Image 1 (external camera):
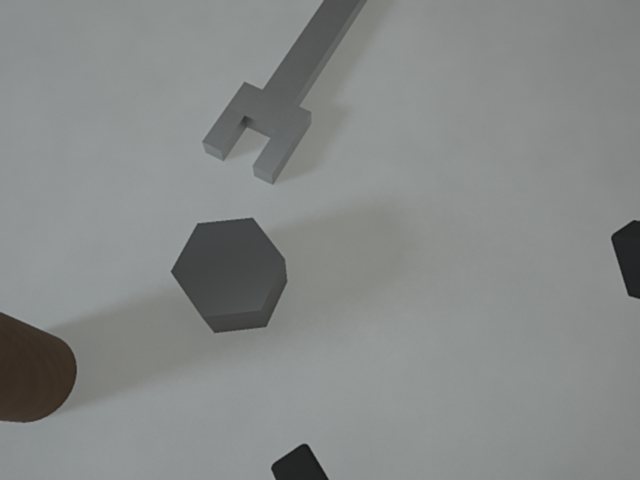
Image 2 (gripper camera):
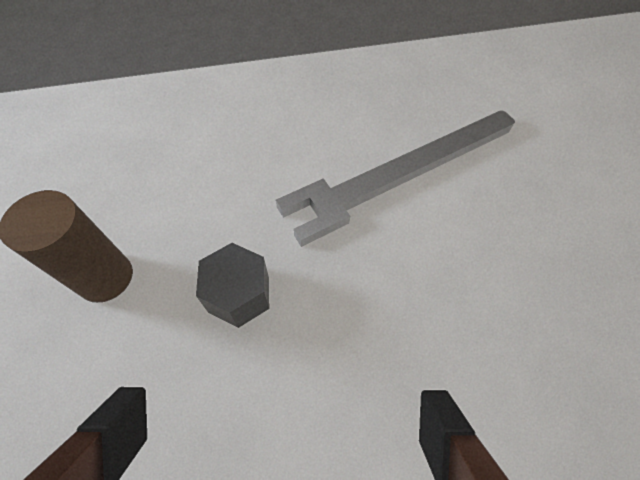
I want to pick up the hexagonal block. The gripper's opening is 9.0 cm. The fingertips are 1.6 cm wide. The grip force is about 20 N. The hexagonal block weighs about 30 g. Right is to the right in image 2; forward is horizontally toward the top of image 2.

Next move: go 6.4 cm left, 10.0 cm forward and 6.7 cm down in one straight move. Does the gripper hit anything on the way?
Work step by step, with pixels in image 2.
Path of the gripper's tip: (283, 415) to (191, 243)
Height above the table: 8.6 cm to 1.9 cm
After 10.6 cm, a finger hits the cylinder at (101, 250).
Answer: Yes
